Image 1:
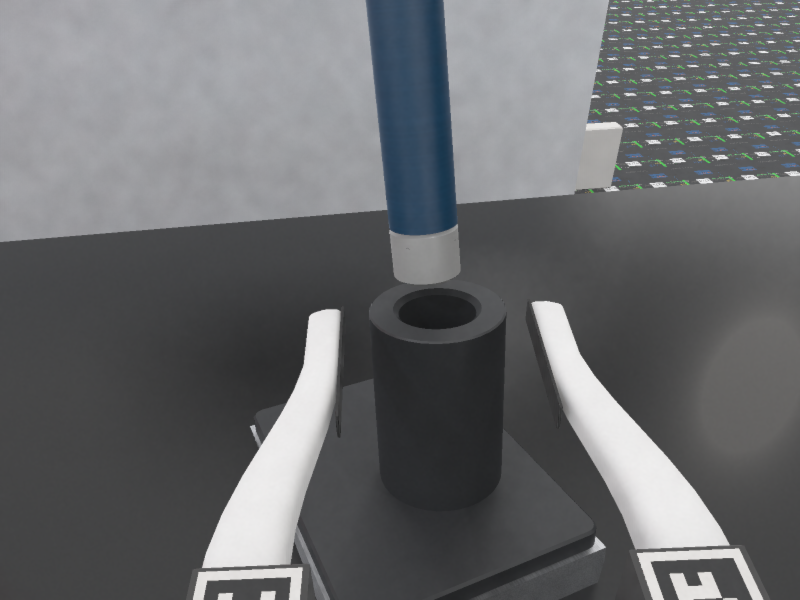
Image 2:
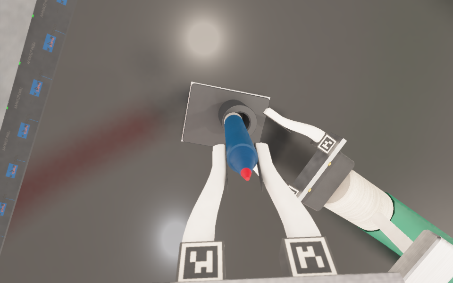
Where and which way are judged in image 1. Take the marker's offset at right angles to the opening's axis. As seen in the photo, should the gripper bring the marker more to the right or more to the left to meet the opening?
It should bring it more to the right.
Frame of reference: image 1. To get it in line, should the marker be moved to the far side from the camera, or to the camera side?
To the camera side, 7.2 mm.
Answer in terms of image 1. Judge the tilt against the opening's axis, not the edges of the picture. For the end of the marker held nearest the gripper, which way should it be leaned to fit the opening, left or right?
right
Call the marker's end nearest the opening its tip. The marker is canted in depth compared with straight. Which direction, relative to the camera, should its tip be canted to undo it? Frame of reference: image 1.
Away from the camera
